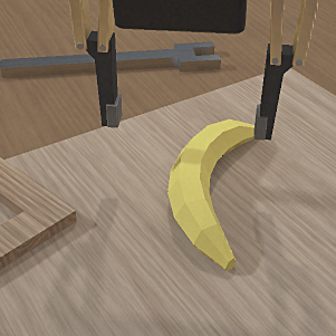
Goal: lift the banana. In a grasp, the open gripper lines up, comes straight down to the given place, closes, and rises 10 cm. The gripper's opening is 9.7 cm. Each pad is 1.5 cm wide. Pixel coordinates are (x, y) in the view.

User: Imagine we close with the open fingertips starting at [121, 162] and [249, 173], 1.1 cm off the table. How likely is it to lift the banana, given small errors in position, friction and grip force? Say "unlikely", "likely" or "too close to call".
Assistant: too close to call
